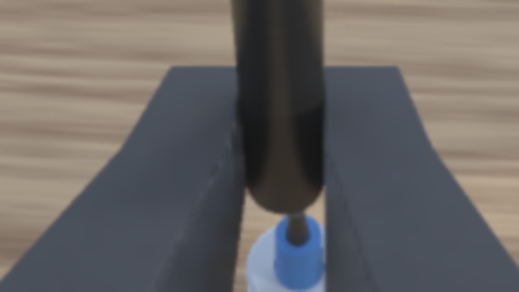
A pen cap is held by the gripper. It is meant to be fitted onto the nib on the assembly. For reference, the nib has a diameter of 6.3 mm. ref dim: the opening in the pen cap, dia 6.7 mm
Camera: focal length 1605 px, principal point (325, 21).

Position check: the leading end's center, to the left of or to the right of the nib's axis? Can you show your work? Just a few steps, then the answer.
Leading end at (285, 181), nib at (297, 210)
Gap along the axis ≈ 10.7 mm
Pushed straight on, it lands at (287, 220)
Its miss has a component of 10.1 px left
Scale that way ≈ 8.61 px/mm
Offset = 10.1 / 8.61 = 1.2 mm
Answer: Left
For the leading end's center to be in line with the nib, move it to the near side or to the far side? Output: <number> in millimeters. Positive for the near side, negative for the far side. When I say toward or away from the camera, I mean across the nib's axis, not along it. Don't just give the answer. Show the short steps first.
Leading end at (285, 181), nib at (297, 210)
Gap along the axis ≈ 10.7 mm
Pushed straight on, it lands at (287, 220)
Its miss has a component of 9.2 px to the near side
Scale that way ≈ 7.91 px/mm
Offset = 9.2 / 7.91 = 1.2 mm
Answer: -1.2
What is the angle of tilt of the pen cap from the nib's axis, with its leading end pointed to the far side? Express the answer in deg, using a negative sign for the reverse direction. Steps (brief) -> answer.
Leading end at (285, 181)
30 mm back along its center line: (278, 30)
If it were straight, that would be at (278, 46)
The difference has a component of 15.4 px to the far side
At about 9.12 px/mm, that's 15.4 / 9.12 = 1.7 mm
Its top leans asin(1.7 / 30) = 3° that way, so its leading end points to the near side
Answer: -3
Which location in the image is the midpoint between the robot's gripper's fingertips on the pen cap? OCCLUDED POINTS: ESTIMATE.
(284, 132)
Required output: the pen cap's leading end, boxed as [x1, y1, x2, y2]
[246, 147, 324, 216]
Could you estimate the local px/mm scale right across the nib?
8.6
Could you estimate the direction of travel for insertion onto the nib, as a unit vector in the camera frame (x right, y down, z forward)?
[0.00, 0.51, 0.86]
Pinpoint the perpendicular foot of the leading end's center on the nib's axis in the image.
(295, 171)
